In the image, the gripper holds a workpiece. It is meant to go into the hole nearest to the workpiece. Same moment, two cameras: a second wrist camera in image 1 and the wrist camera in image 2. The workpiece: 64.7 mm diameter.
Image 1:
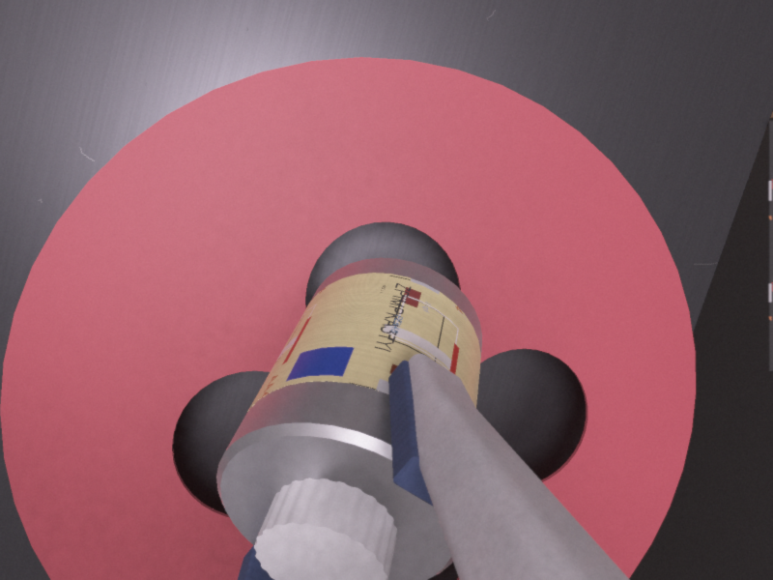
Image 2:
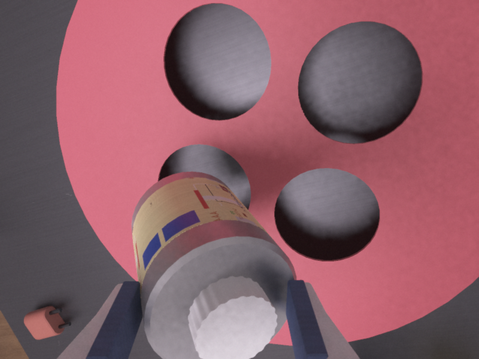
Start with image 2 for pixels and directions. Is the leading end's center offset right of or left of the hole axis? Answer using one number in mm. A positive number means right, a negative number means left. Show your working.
Leading end at (187, 220), hole at (203, 191)
Gap along the axis ≈ 47.0 mm
Pushed straight in, it lands at (209, 192)
Its miss has a component of 6.2 px right
Scale that way ≈ 1.31 px/mm
Offset = 6.2 / 1.31 = 4.7 mm
Answer: 4.7
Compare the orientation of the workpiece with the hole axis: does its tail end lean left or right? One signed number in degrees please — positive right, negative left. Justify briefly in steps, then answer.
Leading end at (187, 220)
50 mm back along its center line: (208, 268)
If it were straight, that would be at (150, 267)
The difference has a component of 52.8 px right
At about 2.01 px/mm, that's 52.8 / 2.01 = 26.3 mm
Its tail end leans asin(26.3 / 50) = 32° that way, so its leading end points left
Answer: 32
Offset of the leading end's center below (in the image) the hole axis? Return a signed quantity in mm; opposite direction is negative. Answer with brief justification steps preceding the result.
Leading end at (187, 220), hole at (203, 191)
Gap along the axis ≈ 47.0 mm
Pushed straight in, it lands at (209, 192)
Its miss has a component of 0.5 px down in the image
Scale that way ≈ 1.27 px/mm
Offset = 0.5 / 1.27 = 0.4 mm
Answer: 0.4
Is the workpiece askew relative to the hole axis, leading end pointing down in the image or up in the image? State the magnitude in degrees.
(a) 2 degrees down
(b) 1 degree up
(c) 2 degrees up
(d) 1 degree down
c
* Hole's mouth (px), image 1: (384, 301)
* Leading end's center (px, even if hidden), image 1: (394, 331)
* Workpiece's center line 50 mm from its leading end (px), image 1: (362, 432)
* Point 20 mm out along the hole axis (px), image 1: (391, 308)
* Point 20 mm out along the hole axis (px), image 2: (194, 202)
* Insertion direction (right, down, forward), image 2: [0.21, -0.33, 0.92]
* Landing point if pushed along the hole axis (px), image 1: (378, 309)
